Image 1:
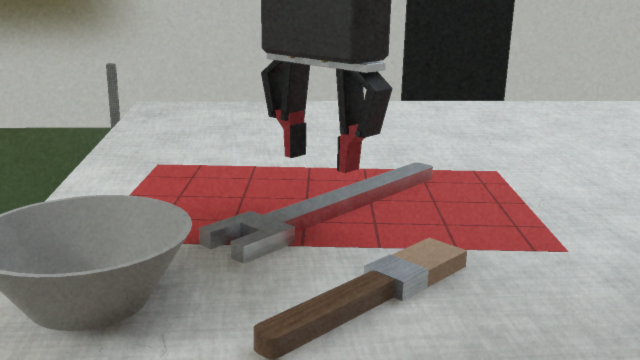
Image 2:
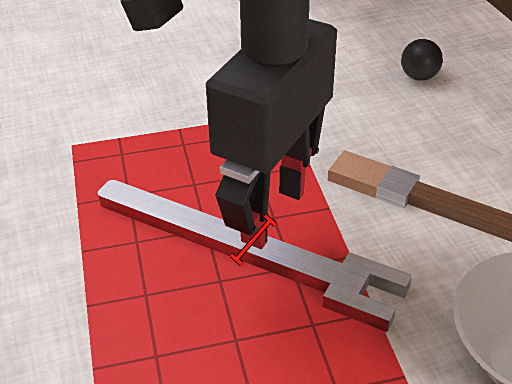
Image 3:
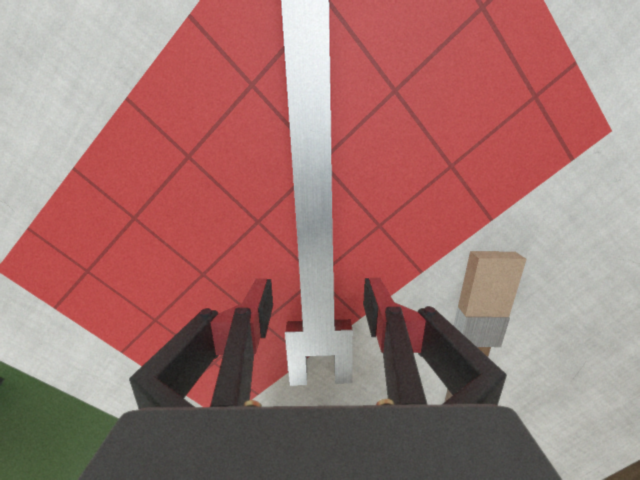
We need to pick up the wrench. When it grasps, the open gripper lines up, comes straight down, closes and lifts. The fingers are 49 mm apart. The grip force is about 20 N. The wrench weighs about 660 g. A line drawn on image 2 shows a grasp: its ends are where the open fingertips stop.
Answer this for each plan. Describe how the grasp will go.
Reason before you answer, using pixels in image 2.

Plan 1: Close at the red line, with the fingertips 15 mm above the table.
Open fingertips: (236, 259) and (270, 220)
Way in: clear.
Between the pads: nothing. They close 2 mm short of it.
Answer: The fingers miss it, and close on air.
